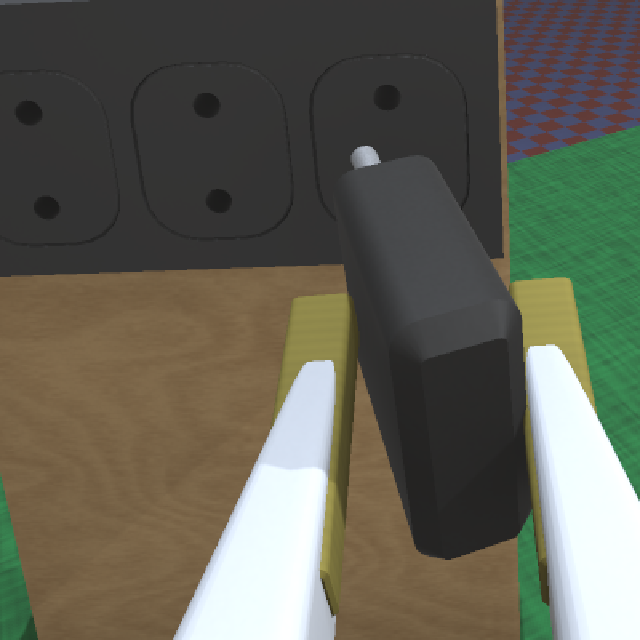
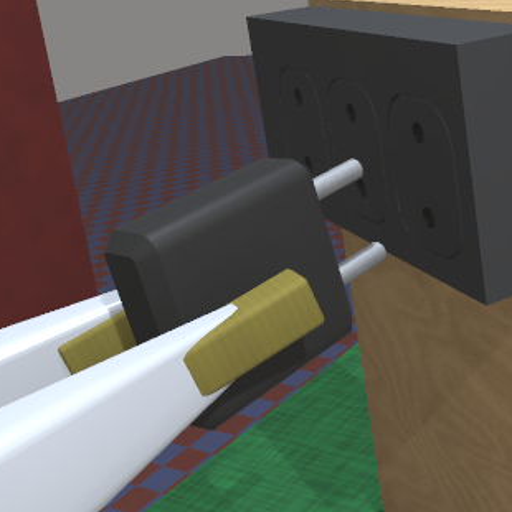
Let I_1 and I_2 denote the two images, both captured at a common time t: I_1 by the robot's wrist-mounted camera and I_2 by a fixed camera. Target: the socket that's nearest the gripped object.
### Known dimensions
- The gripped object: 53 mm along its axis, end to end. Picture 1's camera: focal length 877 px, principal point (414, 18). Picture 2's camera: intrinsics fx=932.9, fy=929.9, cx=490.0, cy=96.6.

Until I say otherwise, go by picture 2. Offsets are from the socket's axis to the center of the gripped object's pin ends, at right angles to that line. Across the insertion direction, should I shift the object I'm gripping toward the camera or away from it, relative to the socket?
I should shift it toward the camera.
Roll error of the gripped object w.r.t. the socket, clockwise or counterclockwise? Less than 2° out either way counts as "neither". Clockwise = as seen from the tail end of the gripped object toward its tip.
Counterclockwise
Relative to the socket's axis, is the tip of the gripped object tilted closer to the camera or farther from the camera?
Farther
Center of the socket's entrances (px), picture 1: (390, 146)
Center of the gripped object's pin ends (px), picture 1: (369, 204)
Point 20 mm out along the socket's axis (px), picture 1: (384, 199)
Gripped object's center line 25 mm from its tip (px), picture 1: (409, 298)
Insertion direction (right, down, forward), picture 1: [0.02, -0.28, 0.96]
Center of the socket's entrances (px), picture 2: (423, 175)
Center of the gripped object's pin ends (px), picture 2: (368, 209)
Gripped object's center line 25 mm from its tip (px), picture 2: (276, 263)
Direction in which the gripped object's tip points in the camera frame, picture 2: [0.61, -0.33, 0.72]
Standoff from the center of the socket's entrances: 0.0121 m
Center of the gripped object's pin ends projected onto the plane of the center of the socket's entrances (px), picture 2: (418, 194)
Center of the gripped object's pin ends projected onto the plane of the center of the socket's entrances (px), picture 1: (374, 172)
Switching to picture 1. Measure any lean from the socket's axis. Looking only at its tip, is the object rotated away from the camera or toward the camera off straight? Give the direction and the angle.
Toward the camera, 3°
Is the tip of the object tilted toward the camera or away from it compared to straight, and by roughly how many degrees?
Toward the camera, 3°
